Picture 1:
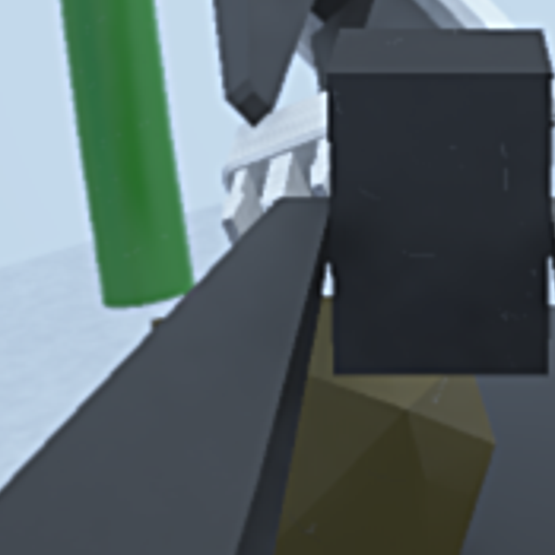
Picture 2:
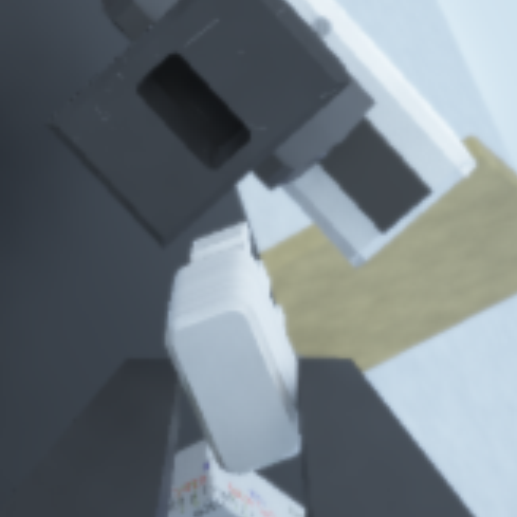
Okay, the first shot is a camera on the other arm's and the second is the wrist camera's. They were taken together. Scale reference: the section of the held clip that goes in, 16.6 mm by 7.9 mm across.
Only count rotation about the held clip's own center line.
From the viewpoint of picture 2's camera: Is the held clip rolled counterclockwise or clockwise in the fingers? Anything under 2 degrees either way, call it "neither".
Counterclockwise
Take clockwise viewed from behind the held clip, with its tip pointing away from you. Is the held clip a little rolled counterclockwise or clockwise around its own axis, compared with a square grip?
Counterclockwise
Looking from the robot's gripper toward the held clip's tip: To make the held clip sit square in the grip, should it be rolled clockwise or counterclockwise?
Clockwise
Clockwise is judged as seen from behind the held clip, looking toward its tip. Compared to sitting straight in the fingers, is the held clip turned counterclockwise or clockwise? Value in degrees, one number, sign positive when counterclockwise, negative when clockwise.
21
